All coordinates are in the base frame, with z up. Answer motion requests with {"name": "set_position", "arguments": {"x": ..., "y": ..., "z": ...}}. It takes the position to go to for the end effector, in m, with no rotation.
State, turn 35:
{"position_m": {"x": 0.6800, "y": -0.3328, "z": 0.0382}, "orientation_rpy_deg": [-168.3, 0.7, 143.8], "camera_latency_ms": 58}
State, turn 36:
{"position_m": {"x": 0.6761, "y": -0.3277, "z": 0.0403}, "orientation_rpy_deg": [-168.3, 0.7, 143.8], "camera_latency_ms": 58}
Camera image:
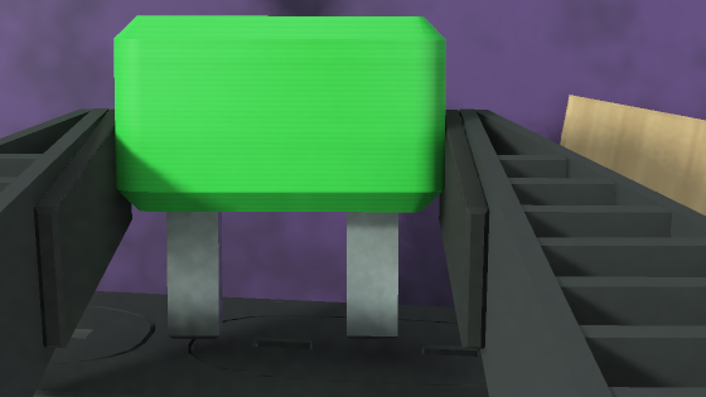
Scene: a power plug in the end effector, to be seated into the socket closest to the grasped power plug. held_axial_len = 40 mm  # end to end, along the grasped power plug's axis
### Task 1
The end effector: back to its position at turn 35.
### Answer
{"name": "set_position", "arguments": {"x": 0.6800, "y": -0.3328, "z": 0.0382}}

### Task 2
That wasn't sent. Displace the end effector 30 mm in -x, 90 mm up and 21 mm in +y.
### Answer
{"name": "set_position", "arguments": {"x": 0.6461, "y": -0.3067, "z": 0.1303}}
